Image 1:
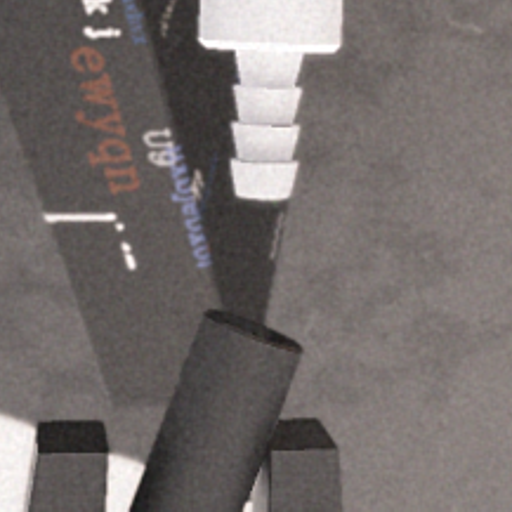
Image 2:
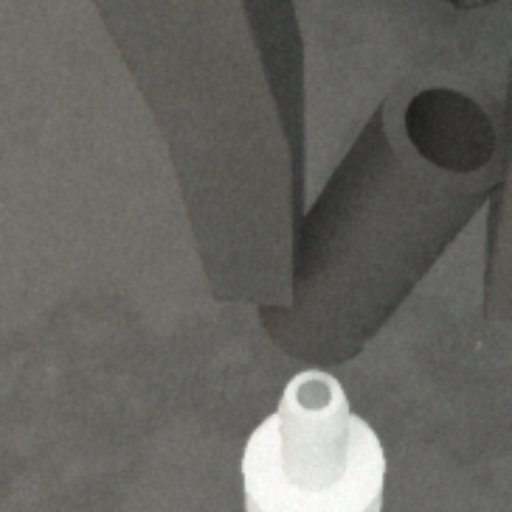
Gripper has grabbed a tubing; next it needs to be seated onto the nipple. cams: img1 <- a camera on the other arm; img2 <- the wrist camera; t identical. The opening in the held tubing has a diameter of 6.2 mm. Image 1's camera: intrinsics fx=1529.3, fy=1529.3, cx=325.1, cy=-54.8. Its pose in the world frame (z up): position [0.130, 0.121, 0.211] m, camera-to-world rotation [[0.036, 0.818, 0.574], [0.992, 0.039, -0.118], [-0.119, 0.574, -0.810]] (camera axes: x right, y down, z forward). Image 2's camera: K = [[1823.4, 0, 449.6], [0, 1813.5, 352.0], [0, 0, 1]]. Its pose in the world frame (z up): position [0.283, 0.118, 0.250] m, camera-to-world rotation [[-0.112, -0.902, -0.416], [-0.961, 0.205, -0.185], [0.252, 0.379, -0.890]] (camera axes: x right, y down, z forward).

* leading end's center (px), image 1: (255, 328)
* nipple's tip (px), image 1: (262, 195)
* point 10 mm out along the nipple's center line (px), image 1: (257, 315)
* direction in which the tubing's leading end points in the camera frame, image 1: [0.36, -0.93, 0.12]
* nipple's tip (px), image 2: (313, 395)
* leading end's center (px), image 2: (314, 312)
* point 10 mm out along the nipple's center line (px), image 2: (314, 334)
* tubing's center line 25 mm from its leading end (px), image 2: (443, 139)
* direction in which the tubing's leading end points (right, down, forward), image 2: [-0.39, 0.42, 0.82]
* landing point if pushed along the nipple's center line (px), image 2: (314, 382)
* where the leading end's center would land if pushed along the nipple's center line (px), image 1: (261, 193)
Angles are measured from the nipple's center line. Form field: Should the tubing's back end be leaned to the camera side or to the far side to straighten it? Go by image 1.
The back end should be leaned 4° to the far side.
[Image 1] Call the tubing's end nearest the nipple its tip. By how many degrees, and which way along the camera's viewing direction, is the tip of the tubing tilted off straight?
4° away from the camera
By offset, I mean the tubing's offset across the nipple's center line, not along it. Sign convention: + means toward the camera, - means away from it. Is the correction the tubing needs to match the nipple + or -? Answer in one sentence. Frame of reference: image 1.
The correction is +.
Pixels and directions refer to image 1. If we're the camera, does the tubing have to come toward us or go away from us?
toward us
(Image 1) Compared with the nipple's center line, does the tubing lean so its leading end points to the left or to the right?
right
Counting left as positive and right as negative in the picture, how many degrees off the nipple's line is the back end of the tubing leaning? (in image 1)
19°
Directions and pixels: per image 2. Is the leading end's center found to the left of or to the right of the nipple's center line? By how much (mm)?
0.0 mm
